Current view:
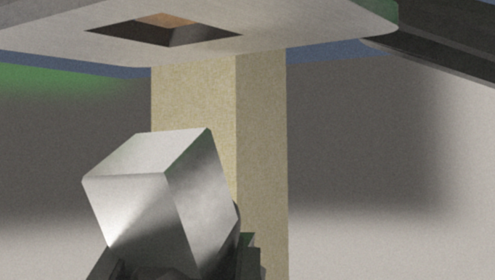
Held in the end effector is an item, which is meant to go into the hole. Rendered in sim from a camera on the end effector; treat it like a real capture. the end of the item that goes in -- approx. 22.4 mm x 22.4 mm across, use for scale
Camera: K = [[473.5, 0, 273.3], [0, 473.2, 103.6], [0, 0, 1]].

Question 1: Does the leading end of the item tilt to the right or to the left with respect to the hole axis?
left
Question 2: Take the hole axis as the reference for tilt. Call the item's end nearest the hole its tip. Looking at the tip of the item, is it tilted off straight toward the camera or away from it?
Toward
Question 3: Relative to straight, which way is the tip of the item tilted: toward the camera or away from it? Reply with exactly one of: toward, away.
toward
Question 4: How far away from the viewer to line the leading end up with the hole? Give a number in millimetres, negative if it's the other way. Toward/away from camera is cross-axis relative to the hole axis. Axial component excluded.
-5.8
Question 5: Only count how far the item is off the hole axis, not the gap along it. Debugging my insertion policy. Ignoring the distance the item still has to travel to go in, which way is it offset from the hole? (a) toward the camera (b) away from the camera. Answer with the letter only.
b
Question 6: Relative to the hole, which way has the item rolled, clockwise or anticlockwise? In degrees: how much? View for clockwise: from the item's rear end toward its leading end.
14° clockwise
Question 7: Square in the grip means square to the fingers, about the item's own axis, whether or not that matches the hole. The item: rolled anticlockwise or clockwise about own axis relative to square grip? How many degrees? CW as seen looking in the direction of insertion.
19° anticlockwise
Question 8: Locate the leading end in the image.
(148, 150)
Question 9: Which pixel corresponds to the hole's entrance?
(166, 32)
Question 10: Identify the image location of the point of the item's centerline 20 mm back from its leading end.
(173, 221)
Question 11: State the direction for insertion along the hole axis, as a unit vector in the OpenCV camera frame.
[-0.01, -1.00, 0.07]
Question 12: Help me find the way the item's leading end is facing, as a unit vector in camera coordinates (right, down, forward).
[-0.23, -0.91, -0.34]
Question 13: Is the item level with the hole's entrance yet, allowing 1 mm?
no
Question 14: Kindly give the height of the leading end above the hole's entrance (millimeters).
26.8
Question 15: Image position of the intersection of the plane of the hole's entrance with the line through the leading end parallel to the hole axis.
(148, 37)
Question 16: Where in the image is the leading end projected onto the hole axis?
(165, 150)
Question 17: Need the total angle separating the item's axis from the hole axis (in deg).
27
